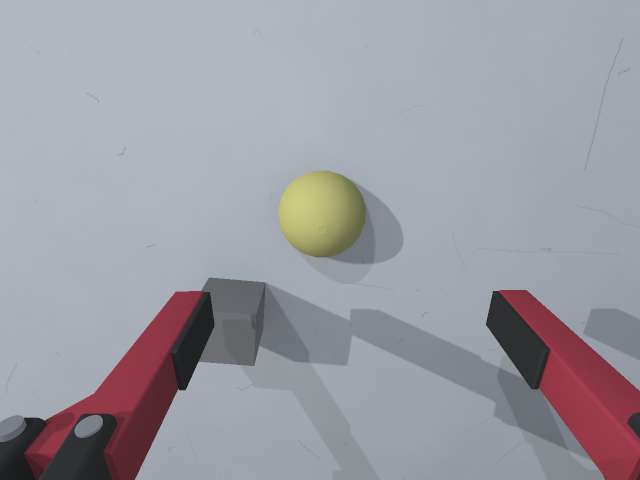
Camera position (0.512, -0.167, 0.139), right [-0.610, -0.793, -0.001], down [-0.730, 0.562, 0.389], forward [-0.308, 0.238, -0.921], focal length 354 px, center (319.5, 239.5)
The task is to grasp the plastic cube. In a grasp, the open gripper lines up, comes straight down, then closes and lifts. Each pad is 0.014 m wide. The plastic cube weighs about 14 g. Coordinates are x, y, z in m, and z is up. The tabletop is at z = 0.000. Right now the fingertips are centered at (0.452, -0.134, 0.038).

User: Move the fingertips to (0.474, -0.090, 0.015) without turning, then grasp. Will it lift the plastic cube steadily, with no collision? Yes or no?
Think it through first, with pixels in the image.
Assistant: Open fingertips: (112, 295) and (340, 294)
Their height above the table: 0.015 m
Way in: clear.
The fingers overlap it by 0.010 m from their tips.
Width at the pads: 0.025 m
Once gripped, the pads press on it head-on.
Weight: about 14 g
Center of mass: (230, 319), 0.011 m horizontally from the middle of where it's gripped
The pads can hold that.
Answer: Yes
